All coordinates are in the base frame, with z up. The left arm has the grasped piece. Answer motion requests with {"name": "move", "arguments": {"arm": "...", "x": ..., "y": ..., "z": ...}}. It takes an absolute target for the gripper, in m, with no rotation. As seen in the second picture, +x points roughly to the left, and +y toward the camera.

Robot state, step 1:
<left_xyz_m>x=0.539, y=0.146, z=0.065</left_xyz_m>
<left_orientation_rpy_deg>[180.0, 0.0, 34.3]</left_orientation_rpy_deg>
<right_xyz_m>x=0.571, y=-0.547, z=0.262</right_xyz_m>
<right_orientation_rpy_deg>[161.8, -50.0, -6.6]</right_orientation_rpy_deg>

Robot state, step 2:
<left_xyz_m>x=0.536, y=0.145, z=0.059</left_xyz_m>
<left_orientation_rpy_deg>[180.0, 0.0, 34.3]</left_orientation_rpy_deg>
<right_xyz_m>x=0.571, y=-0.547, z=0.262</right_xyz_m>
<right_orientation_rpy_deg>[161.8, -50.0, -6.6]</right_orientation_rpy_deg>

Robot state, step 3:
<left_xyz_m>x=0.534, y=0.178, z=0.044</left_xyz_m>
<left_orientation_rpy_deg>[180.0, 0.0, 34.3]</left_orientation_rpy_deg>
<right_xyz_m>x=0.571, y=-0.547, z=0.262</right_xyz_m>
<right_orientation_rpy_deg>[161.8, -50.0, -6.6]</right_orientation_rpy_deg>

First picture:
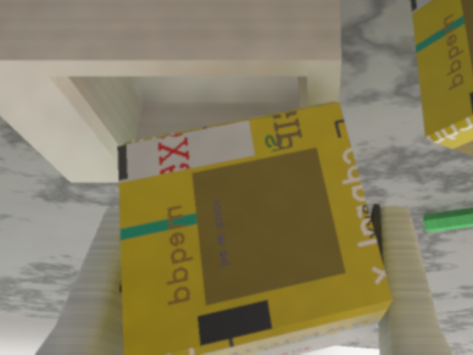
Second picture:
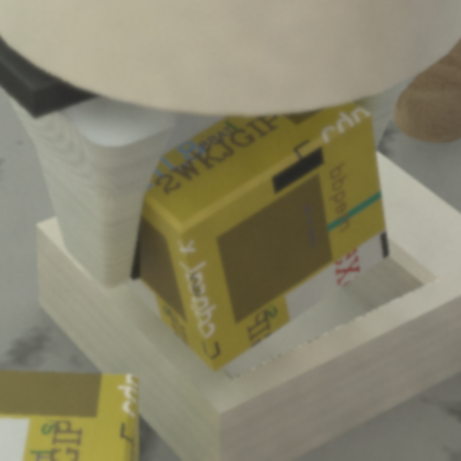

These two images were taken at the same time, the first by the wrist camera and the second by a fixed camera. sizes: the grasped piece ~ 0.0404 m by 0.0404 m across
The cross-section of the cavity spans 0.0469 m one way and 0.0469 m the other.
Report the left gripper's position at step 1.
x=0.539, y=0.146, z=0.065
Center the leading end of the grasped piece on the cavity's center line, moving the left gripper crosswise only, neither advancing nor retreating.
{"name": "move", "arguments": {"arm": "left", "x": 0.529, "y": 0.164, "z": 0.044}}
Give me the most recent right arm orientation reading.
[161.8, -50.0, -6.6]
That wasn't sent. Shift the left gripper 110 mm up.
{"name": "move", "arguments": {"arm": "left", "x": 0.534, "y": 0.178, "z": 0.154}}
